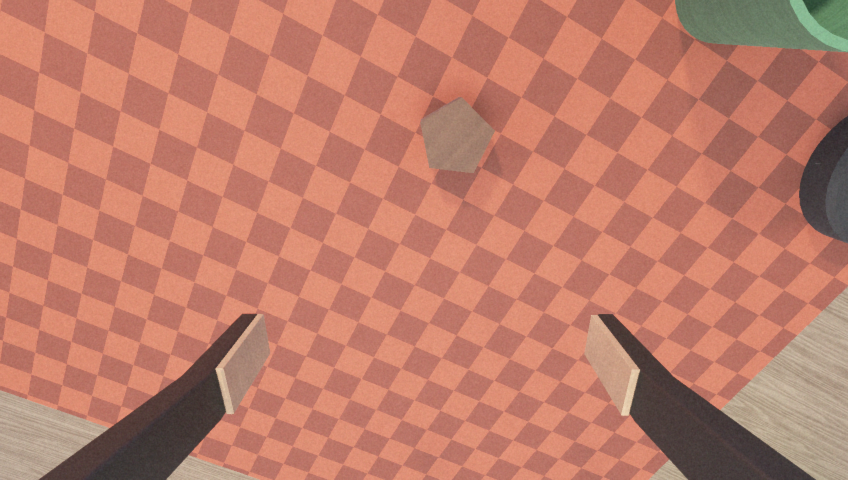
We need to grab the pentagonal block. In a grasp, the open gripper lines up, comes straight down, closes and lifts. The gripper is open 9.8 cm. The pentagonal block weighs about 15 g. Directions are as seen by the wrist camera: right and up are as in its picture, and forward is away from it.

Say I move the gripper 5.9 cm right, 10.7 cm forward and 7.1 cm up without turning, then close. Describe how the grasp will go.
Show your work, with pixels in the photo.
Open fingertips: [441, 169] and [608, 168]
Their height above the table: 1.1 cm
Way in: a finger hits the pentagonal block at [441, 160].
Answer: A finger hits the pentagonal block on the way in.

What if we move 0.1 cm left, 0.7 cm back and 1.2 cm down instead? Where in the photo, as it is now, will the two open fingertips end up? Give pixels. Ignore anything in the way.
[255, 379] and [594, 380]

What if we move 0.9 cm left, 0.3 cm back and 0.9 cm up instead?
[234, 305] and [561, 306]

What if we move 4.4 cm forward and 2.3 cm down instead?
[310, 361] and [542, 361]

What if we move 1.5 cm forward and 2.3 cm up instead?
[284, 256] and [567, 256]

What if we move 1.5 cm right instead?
[316, 333] and [636, 334]

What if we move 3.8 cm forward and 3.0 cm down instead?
[306, 383] and [546, 384]

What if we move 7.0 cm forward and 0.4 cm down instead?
[325, 306] and [524, 307]

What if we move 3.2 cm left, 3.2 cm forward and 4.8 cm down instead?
[219, 436] and [469, 438]
